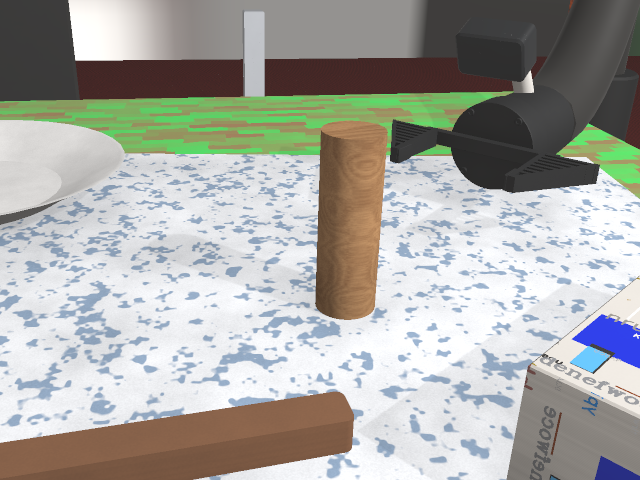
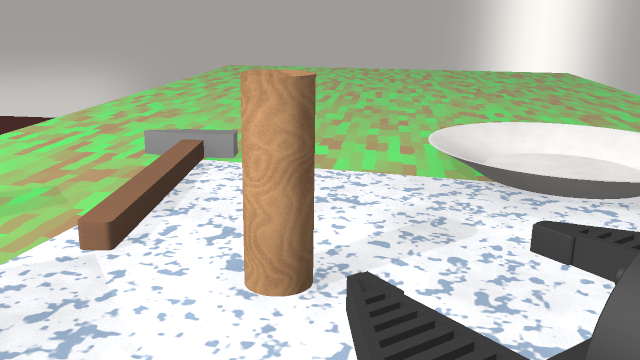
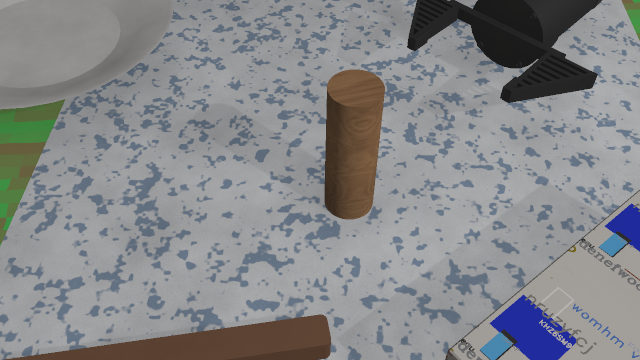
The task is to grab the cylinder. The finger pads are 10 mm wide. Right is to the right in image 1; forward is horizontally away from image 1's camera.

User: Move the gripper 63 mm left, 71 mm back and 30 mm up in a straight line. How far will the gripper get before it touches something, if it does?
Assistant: All the way
